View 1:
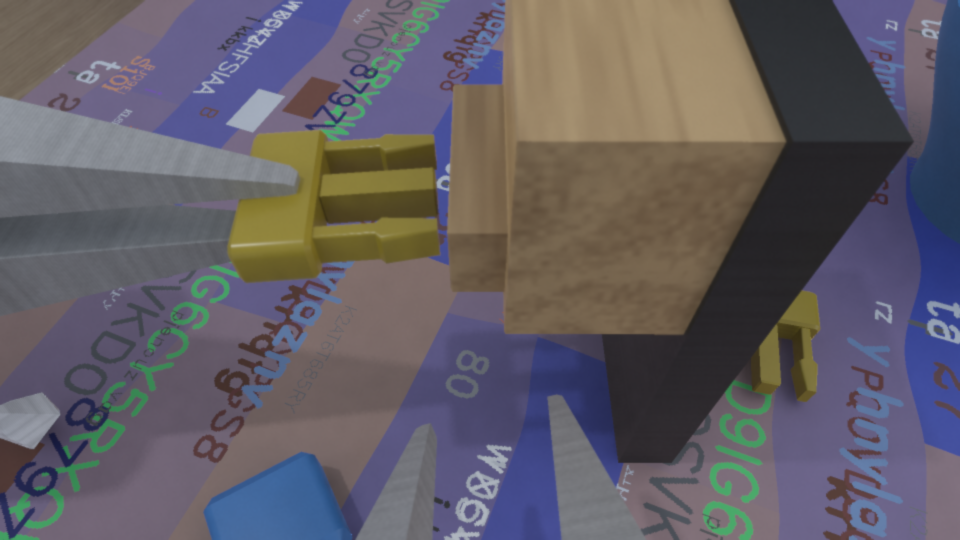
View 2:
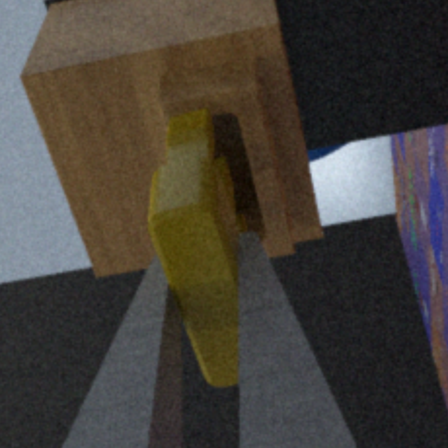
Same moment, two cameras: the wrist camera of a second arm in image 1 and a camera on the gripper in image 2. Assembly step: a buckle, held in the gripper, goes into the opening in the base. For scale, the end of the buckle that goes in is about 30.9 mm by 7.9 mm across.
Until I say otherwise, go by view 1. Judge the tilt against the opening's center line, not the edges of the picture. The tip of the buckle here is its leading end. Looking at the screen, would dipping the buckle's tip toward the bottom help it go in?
Yes

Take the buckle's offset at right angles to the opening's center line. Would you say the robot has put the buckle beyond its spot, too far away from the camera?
No

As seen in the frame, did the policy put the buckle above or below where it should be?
Below

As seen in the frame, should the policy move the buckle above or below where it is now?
Above

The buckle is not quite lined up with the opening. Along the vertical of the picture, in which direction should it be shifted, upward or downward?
Upward

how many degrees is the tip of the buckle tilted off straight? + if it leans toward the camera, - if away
-2°

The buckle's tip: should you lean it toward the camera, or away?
toward

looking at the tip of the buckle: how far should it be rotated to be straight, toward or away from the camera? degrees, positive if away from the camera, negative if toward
-2°
